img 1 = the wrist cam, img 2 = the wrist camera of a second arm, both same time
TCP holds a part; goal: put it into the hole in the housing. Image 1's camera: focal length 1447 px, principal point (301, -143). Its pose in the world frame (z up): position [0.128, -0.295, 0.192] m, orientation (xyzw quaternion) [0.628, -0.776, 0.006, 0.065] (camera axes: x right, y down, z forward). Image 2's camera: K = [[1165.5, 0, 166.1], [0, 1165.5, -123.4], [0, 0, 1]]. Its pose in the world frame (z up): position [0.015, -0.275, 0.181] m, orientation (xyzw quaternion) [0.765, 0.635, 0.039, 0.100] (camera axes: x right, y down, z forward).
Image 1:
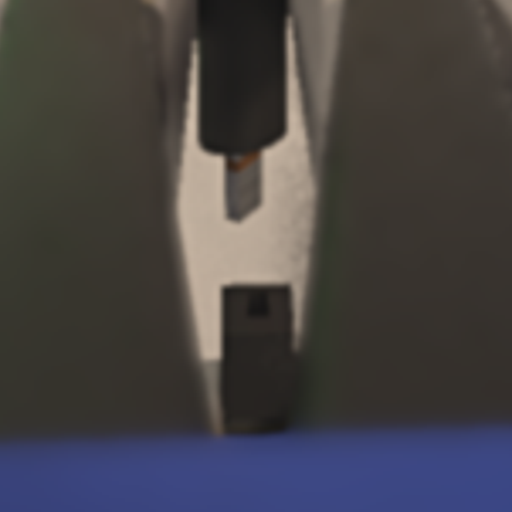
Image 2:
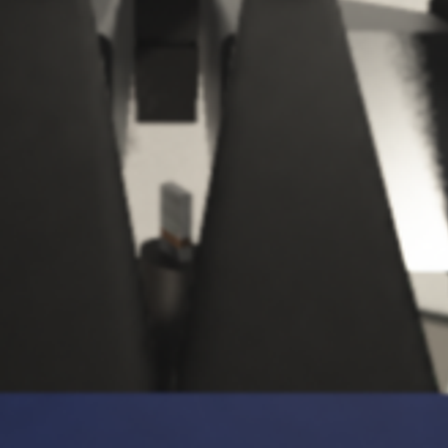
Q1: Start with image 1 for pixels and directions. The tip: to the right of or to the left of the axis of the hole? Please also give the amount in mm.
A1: Left, 1.2 mm

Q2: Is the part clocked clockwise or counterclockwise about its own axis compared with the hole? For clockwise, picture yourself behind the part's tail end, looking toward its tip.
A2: Clockwise

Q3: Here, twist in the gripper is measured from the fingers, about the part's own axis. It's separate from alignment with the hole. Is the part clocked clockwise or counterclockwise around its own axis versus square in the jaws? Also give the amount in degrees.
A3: Unclear from this view: probably between 36° clockwise and 3° clockwise. A closer look or another angle would help.

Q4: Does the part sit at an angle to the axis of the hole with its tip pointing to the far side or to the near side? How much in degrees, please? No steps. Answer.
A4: Far side, 3°
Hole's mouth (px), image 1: (257, 304)
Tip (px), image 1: (244, 212)
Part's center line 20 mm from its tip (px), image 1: (242, 26)
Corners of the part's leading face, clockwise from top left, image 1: (224, 220), (248, 201), (263, 204), (239, 224)
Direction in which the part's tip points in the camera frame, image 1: [0.00, 0.98, 0.20]
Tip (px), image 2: (175, 187)
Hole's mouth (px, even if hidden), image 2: (166, 110)
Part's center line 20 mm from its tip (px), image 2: (174, 342)
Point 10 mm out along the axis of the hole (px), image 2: (166, 187)
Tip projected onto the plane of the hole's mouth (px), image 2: (176, 110)
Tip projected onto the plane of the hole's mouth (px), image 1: (245, 304)

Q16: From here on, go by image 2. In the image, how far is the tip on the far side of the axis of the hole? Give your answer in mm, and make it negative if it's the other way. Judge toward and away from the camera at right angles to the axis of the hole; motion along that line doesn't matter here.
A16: 0.1
